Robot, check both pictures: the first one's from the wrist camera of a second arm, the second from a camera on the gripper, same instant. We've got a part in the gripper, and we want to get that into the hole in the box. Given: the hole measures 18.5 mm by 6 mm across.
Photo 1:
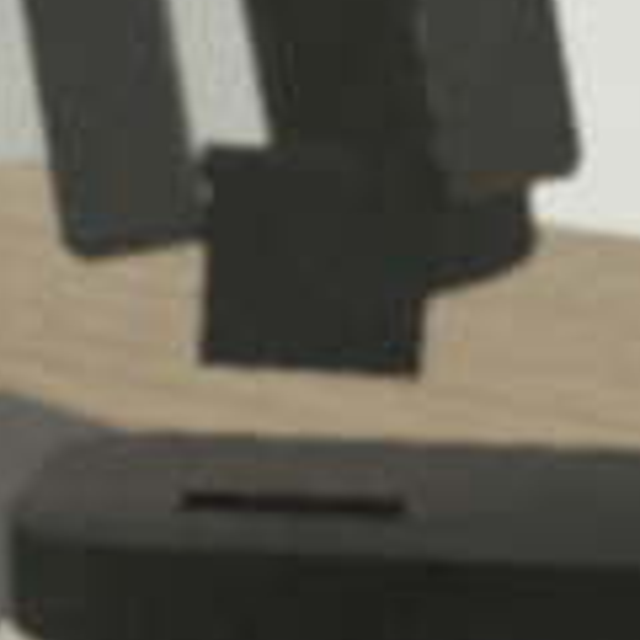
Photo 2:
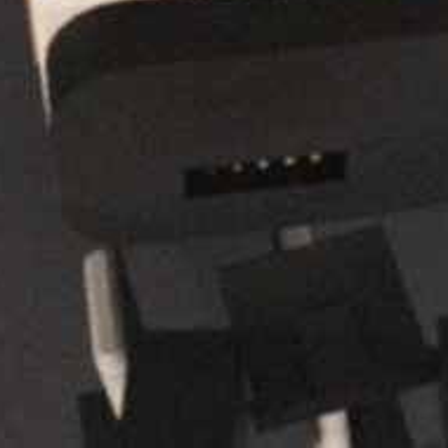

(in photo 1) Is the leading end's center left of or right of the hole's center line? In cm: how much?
Right, 0.13 cm
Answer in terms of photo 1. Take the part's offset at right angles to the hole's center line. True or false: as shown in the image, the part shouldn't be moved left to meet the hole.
False
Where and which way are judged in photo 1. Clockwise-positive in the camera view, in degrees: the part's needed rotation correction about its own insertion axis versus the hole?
8.0°
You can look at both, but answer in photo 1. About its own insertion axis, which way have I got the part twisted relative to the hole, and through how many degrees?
Counterclockwise, through 8.0 degrees.
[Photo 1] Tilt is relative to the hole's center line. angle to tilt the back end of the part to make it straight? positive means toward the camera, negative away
-5.3°
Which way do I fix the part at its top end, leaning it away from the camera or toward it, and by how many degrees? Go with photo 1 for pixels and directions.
Away from the camera, 5.3°
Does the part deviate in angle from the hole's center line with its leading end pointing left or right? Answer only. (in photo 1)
Left
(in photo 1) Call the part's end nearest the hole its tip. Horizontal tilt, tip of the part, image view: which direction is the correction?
Right
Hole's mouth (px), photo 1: (292, 504)
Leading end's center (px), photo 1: (309, 363)
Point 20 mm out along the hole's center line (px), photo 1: (292, 264)
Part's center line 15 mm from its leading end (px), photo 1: (322, 184)
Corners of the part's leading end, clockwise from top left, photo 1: (199, 345), (418, 360), (421, 382), (196, 368)
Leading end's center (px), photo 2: (299, 255)
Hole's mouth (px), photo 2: (266, 175)
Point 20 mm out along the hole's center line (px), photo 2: (304, 330)
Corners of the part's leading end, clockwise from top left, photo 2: (214, 267), (380, 221), (380, 243), (220, 287)
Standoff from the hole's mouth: 1.16 cm
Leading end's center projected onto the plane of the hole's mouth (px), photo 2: (277, 168)
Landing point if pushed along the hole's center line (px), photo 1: (308, 501)
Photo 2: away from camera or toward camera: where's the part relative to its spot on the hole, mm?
toward camera, 0.9 mm
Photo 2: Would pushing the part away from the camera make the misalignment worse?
No
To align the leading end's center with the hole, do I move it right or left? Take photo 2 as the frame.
Left
